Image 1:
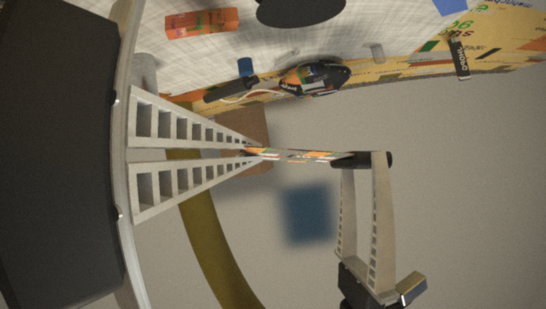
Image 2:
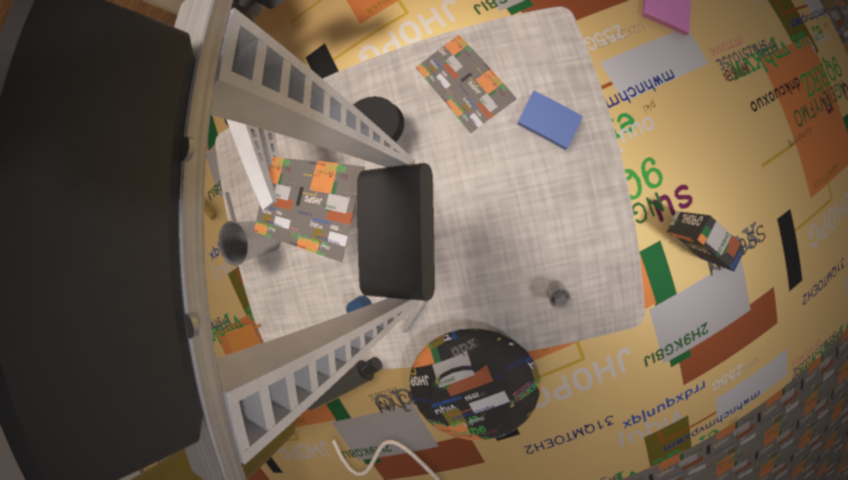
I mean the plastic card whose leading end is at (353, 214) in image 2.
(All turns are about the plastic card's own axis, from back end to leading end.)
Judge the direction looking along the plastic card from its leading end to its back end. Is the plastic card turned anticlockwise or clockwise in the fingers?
Clockwise

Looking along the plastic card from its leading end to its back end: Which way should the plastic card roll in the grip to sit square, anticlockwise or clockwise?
Anticlockwise
